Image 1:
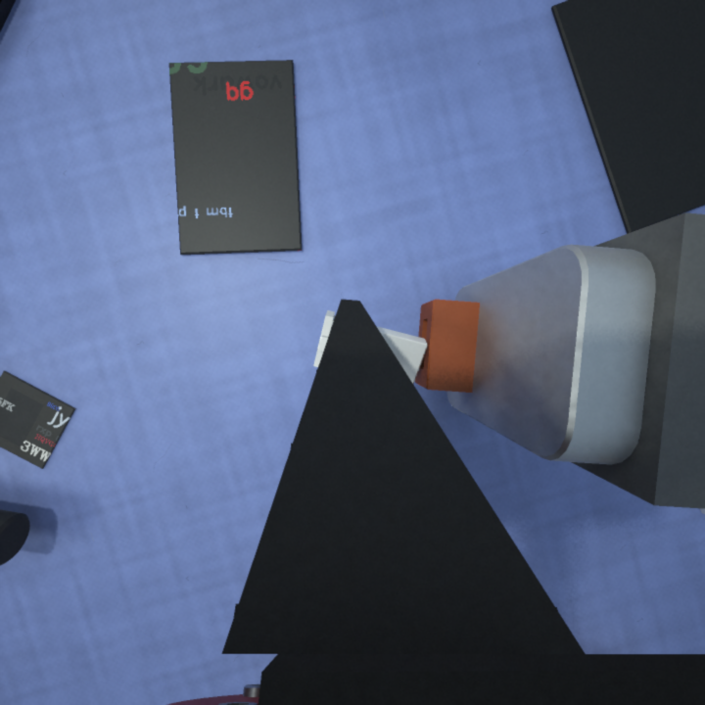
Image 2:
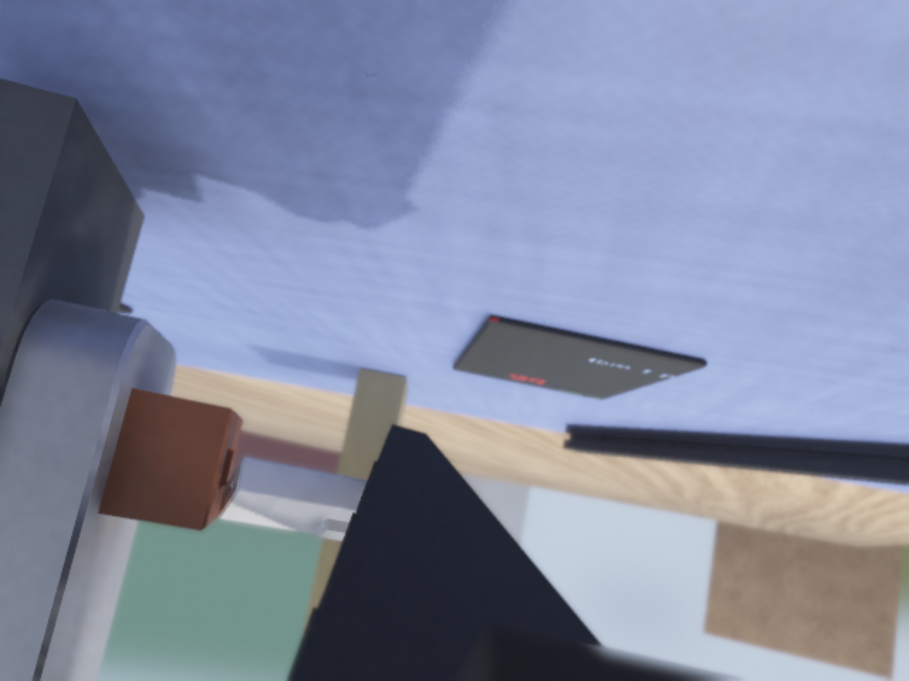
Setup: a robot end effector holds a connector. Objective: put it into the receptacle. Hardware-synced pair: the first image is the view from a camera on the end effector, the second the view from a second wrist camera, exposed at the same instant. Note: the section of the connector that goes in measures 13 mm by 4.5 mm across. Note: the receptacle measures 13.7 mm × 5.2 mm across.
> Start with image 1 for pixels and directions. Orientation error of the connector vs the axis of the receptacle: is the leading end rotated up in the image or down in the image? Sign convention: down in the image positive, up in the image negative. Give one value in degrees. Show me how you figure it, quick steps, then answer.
Leading end at (419, 363)
20 mm back along its center line: (346, 344)
If it were straight, that would be at (344, 357)
The difference has a component of 13.1 px up in the image
At about 3.76 px/mm, that's 13.1 / 3.76 = 3.5 mm
Its tail end leans asin(3.5 / 20) = 10° that way, so its leading end points down in the image
=> +10
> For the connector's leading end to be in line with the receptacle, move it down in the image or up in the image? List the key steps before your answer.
Leading end at (419, 363), receptacle at (423, 344)
Gap along the axis ≈ 1.3 mm
Pushed straight in, it lands at (423, 363)
Its miss has a component of 19.5 px down in the image
Scale that way ≈ 3.69 px/mm
Offset = 19.5 / 3.69 = 5.3 mm
=> up
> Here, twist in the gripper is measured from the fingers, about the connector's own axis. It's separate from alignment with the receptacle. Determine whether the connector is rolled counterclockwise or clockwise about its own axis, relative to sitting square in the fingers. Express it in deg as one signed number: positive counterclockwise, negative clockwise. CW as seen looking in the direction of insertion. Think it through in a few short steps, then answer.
Across its leading end, its midline runs from (411, 384) to (426, 341)
Square in the fingers, that would run from (411, 376) to (427, 348)
So it's rolled about 29° counterclockwise
=> +29
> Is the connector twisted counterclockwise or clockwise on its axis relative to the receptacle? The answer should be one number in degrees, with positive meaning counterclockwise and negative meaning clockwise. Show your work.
Across its leading end, its midline runs from (411, 384) to (426, 341)
Matched to the receptacle, that would run from (412, 386) to (425, 339)
So it's rolled about 21° clockwise
=> -21
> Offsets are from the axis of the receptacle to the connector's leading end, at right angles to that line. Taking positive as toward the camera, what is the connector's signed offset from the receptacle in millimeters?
+2.2 mm
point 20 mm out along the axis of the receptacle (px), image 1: (350, 338)
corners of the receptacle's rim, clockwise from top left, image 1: (423, 319), (427, 318), (423, 369), (419, 368)
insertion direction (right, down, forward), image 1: [1.00, 0.07, 0.03]
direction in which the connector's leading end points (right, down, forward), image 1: [0.97, 0.25, 0.04]
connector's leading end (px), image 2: (229, 488)
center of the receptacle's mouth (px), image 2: (226, 467)
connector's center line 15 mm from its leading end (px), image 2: (343, 508)
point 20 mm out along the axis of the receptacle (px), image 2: (374, 495)
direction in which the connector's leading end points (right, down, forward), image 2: [-0.91, -0.24, -0.34]
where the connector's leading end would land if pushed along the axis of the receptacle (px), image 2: (219, 486)
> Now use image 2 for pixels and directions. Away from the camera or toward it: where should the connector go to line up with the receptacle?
Away from it
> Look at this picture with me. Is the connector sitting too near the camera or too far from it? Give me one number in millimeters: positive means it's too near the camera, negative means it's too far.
+5.1 mm
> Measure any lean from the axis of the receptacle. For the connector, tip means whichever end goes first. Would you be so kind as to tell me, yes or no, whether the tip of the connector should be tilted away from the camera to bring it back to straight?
Yes
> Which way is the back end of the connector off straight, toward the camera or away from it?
Away from the camera, by 10°.
